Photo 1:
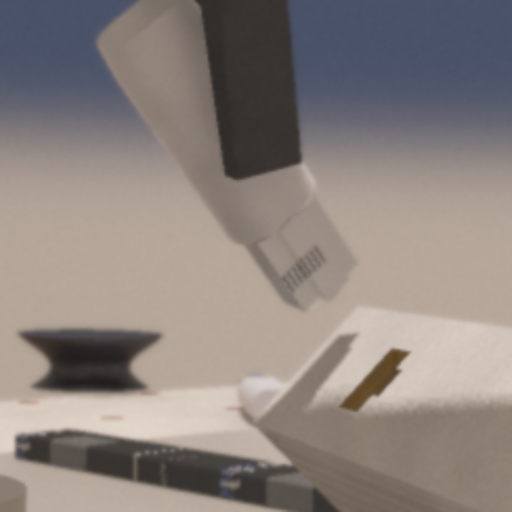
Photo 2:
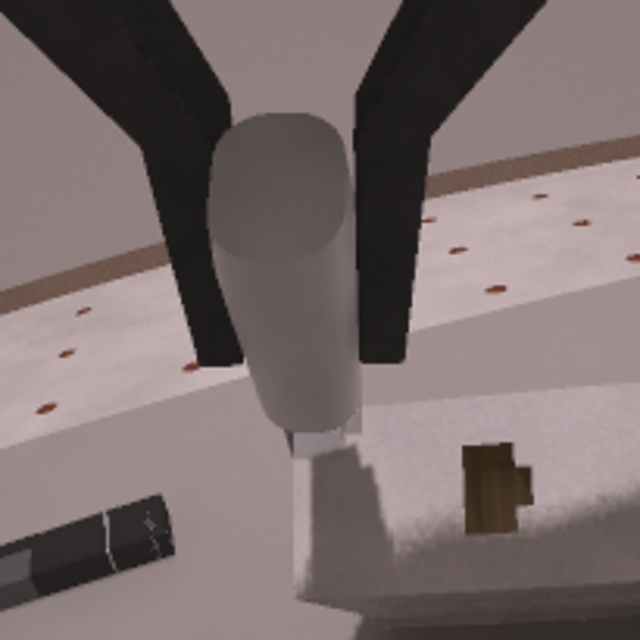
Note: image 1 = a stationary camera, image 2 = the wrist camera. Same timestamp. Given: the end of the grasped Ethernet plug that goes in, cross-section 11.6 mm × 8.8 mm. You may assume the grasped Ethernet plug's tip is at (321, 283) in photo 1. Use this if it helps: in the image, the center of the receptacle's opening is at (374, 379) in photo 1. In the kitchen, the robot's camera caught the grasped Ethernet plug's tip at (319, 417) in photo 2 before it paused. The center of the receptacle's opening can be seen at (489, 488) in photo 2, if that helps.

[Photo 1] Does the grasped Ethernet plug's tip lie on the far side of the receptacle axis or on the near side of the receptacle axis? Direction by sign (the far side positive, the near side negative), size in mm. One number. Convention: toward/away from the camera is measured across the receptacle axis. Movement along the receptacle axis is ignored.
21.6

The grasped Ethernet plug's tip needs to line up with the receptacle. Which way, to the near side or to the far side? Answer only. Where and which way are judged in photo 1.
Near side

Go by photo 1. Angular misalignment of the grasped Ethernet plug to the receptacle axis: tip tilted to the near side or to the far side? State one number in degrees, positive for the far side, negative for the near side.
13

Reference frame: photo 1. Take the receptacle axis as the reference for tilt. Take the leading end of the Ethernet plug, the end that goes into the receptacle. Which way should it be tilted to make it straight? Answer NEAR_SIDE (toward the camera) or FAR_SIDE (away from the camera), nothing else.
NEAR_SIDE

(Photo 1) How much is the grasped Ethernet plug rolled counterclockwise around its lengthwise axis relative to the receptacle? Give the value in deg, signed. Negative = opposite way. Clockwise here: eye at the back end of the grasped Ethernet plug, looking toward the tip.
0
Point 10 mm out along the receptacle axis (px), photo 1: (329, 331)
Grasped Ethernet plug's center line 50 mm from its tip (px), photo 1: (147, 26)
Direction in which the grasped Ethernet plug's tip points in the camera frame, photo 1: [0.47, 0.72, 0.52]
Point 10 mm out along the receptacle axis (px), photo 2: (477, 472)
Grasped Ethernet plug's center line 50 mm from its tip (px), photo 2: (279, 195)
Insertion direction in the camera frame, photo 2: [0.25, 0.19, 0.95]
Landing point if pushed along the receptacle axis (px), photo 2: (341, 435)
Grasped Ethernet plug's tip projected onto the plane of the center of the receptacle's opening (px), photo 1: (360, 325)
